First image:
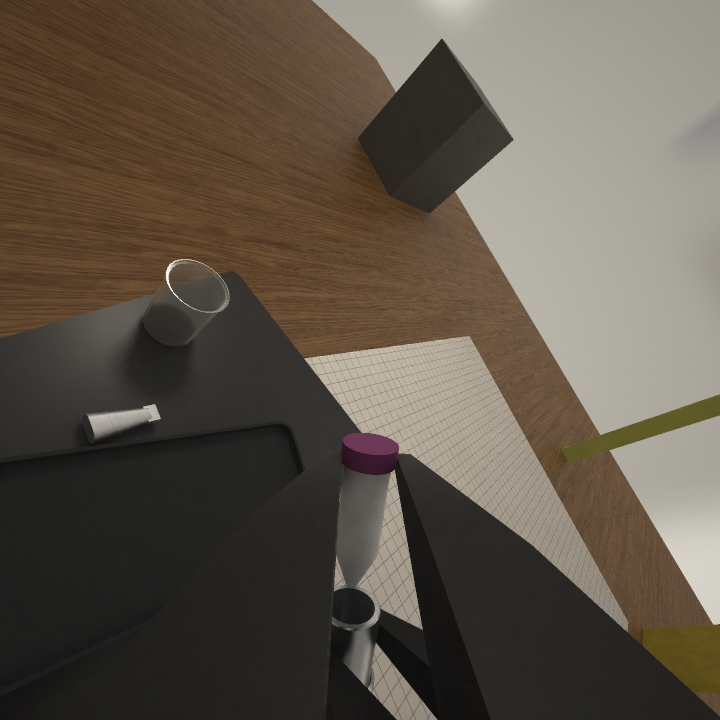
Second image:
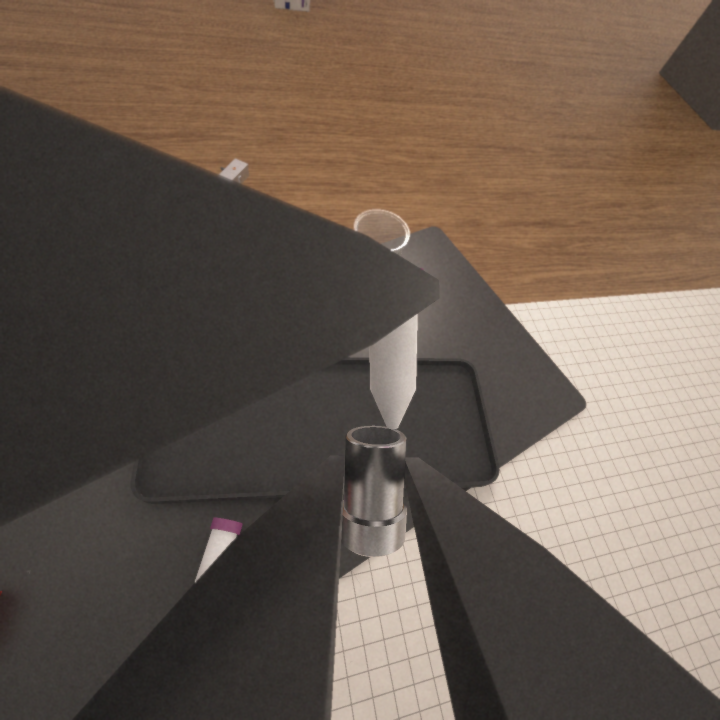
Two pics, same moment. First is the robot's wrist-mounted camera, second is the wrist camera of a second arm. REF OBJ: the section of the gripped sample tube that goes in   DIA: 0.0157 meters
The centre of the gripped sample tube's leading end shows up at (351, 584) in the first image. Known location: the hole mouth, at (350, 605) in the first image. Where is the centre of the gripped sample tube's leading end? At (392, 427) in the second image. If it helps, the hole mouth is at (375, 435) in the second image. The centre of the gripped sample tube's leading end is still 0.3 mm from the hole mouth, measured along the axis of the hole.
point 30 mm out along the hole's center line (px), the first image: (363, 521)
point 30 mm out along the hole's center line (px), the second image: (379, 345)
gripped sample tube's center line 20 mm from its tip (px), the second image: (392, 371)
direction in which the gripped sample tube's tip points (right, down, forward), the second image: [0.01, 0.98, 0.22]
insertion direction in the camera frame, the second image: [-0.03, 0.98, 0.18]
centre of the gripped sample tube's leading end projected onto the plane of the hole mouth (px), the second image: (392, 428)
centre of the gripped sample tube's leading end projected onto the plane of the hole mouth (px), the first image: (351, 584)
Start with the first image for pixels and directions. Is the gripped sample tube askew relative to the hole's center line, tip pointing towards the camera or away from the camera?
away
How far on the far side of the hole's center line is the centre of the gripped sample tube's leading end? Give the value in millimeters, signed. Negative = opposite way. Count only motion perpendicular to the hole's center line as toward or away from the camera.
10
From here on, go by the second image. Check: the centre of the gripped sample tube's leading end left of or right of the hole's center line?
right
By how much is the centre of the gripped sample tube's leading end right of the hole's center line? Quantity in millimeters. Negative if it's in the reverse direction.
5
